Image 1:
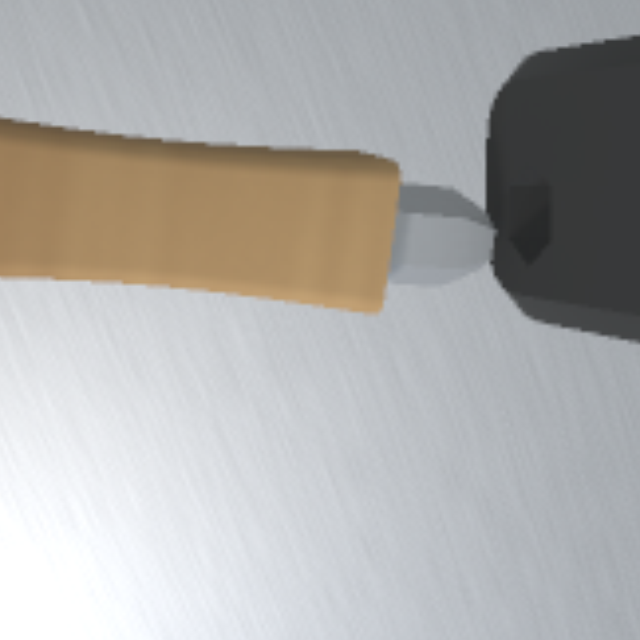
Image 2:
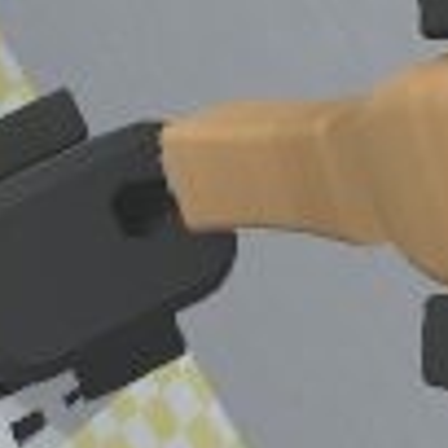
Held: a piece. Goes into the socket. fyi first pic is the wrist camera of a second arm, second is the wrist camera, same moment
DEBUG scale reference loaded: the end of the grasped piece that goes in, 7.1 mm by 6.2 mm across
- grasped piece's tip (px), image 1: (482, 241)
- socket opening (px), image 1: (529, 213)
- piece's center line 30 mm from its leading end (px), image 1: (69, 201)
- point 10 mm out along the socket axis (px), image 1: (396, 214)
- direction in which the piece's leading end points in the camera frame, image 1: [0.97, 0.10, 0.20]
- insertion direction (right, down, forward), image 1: [0.98, 0.00, 0.21]
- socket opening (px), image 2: (144, 206)
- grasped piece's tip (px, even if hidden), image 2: (181, 164)
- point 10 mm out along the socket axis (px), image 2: (180, 199)
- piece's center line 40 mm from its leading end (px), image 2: (391, 164)
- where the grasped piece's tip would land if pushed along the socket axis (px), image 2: (176, 165)
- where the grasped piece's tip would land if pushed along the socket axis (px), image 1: (497, 240)

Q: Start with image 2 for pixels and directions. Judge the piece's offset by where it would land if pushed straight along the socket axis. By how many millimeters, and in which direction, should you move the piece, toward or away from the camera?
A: 4.3 mm toward the camera

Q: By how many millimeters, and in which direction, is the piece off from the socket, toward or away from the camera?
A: 4.3 mm away from the camera

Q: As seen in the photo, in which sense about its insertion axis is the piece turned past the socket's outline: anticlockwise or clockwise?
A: clockwise

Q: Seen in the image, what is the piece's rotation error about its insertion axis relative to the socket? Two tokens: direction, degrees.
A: clockwise 6

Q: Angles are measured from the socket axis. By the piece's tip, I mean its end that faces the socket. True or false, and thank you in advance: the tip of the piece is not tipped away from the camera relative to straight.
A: True

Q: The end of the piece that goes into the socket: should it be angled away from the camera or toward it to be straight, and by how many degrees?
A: Away from the camera, 2°

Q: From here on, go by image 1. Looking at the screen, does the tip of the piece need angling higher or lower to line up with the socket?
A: Higher

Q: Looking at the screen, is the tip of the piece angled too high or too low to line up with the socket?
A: Too low
